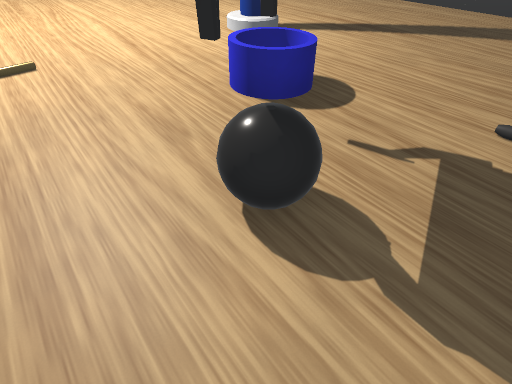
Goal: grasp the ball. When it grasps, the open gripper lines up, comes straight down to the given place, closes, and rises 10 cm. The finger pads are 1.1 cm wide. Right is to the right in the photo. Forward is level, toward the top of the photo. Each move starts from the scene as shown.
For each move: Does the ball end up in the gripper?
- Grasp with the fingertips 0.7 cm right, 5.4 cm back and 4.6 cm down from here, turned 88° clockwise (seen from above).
No.
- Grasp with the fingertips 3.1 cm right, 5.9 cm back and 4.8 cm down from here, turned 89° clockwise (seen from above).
No.
